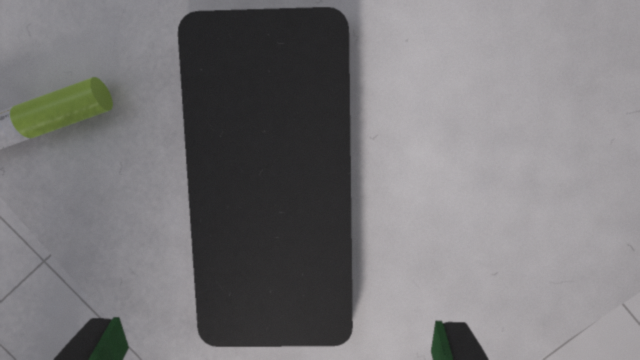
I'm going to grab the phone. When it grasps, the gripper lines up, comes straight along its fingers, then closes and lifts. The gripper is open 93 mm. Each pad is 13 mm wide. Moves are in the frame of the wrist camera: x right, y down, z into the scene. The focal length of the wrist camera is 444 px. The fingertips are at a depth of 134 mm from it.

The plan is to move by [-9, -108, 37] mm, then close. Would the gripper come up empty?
Yes.

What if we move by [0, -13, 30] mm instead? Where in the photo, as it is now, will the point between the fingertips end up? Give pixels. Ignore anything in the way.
[285, 269]

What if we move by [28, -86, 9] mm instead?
[365, 57]
